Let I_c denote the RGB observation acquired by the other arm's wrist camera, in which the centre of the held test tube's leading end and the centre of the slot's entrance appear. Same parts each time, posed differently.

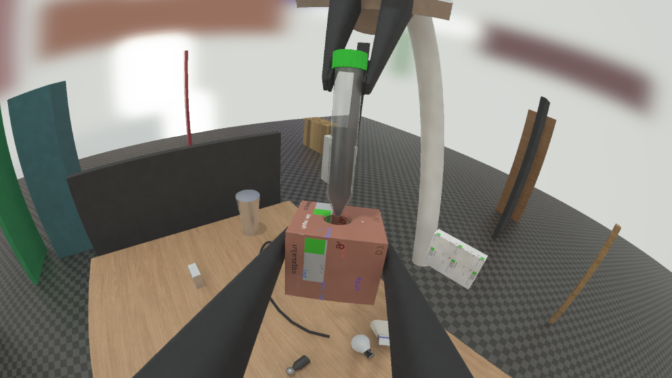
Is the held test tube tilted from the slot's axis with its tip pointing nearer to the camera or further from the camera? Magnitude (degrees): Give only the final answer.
1 deg nearer
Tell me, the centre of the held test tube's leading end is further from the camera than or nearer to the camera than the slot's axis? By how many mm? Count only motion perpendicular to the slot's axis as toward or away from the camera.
0.0 mm
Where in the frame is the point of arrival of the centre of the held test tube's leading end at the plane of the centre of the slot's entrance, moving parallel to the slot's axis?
(337, 218)

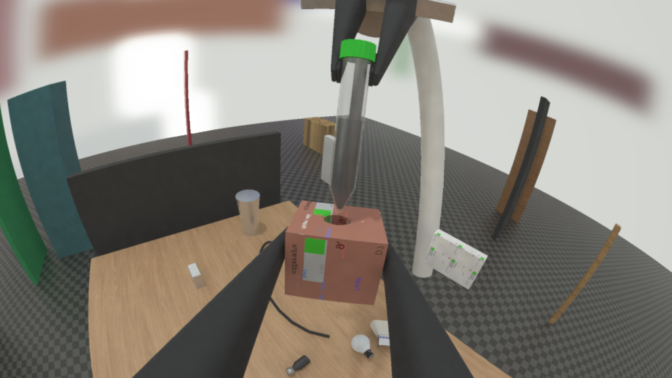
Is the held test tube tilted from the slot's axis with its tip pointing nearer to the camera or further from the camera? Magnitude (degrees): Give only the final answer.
0 deg
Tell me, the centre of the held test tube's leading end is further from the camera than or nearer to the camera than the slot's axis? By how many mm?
1.6 mm nearer
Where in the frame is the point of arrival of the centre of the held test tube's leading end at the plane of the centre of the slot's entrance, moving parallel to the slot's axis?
(338, 219)

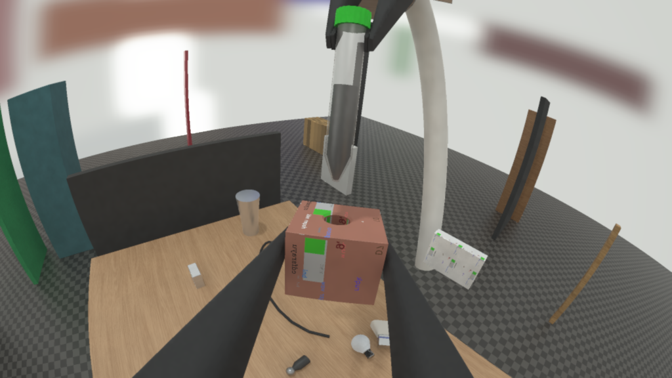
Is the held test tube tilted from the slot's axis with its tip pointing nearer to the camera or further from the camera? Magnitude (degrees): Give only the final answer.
0 deg
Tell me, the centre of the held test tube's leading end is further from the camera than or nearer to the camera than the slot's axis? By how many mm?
3.9 mm nearer
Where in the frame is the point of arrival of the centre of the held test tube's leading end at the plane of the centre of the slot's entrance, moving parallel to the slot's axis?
(331, 220)

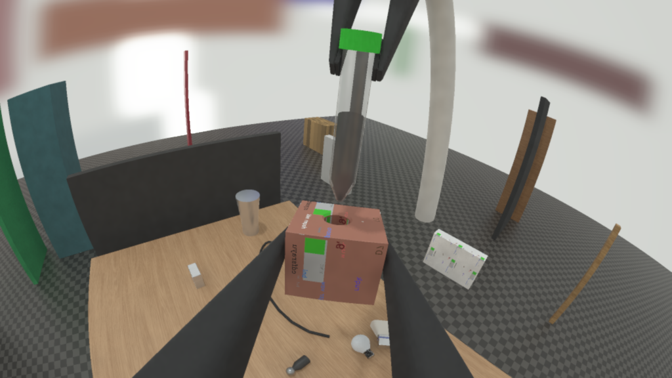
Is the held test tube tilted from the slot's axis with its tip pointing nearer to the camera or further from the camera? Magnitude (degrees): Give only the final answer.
16 deg further
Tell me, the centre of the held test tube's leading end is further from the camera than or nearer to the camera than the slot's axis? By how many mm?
1.6 mm further
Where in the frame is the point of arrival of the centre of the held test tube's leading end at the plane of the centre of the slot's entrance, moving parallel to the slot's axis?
(337, 217)

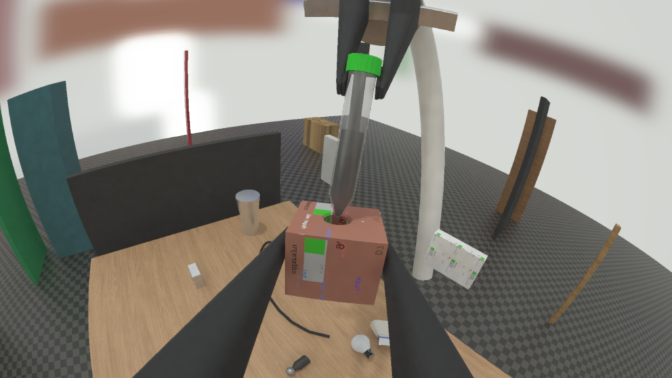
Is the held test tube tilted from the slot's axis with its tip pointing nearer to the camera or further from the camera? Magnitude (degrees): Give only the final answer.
0 deg
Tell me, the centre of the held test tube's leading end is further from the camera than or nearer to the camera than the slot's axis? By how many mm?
1.6 mm further
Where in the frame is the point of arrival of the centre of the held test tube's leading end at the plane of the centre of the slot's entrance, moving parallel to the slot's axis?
(337, 217)
